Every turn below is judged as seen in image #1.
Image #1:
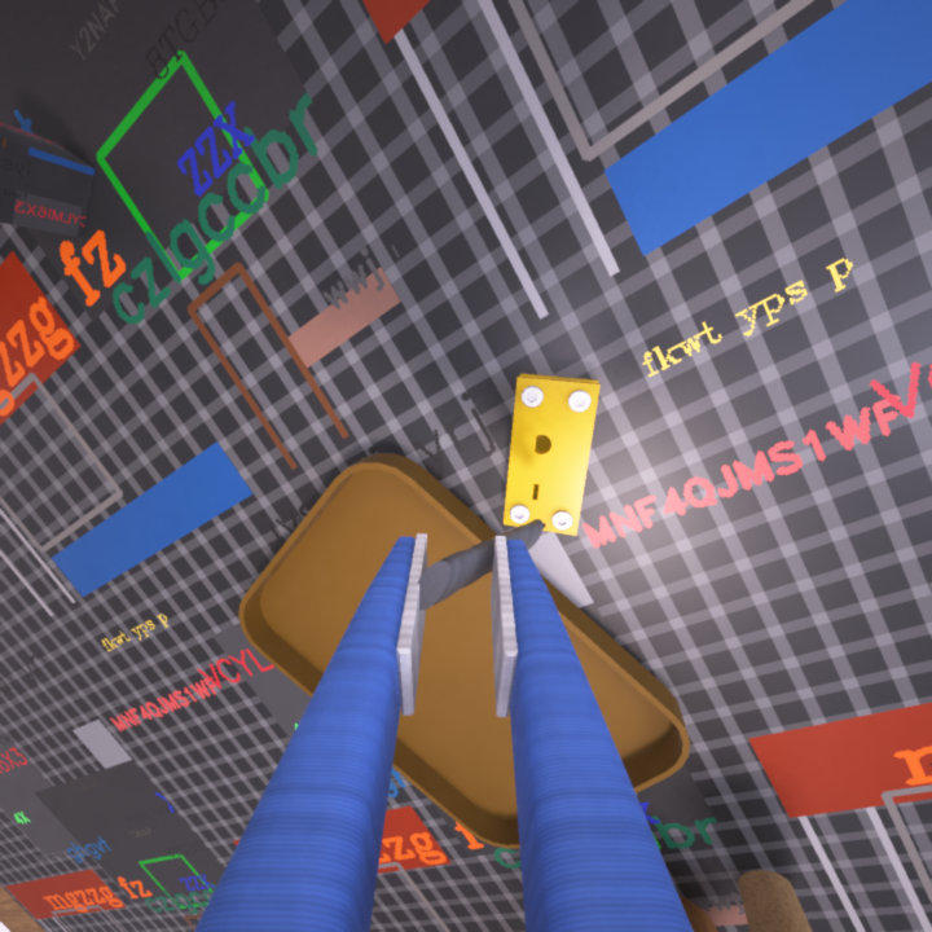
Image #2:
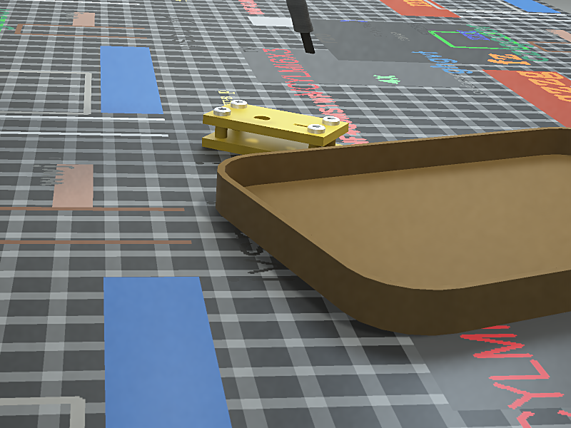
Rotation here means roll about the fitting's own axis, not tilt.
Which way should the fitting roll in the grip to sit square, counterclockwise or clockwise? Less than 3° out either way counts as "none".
Counterclockwise
